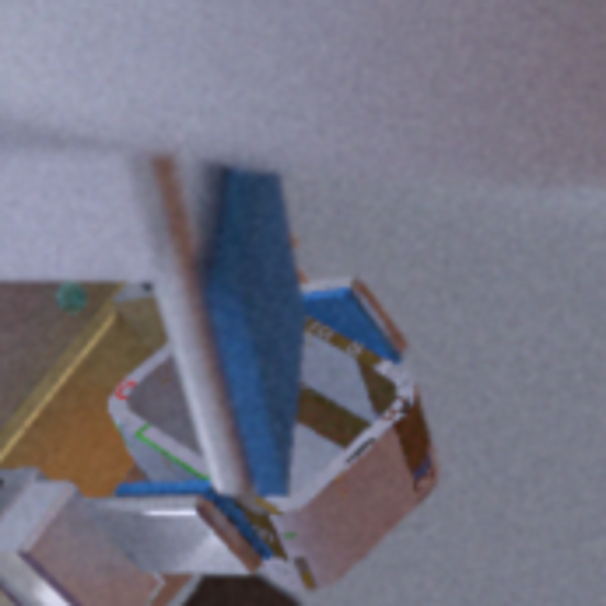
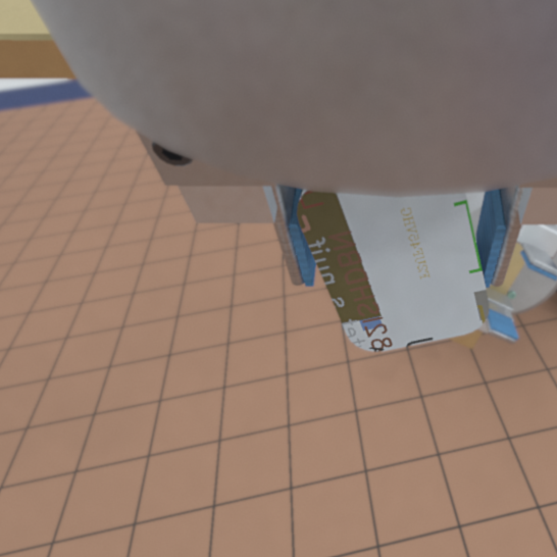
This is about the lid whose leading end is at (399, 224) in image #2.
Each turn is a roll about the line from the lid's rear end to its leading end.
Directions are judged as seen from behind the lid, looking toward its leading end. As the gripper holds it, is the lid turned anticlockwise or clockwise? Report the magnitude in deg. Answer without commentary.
anticlockwise, 15°
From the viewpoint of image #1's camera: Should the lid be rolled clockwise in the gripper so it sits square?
no
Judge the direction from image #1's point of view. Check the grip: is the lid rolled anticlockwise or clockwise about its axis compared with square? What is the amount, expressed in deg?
clockwise, 15°
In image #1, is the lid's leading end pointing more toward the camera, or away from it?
toward
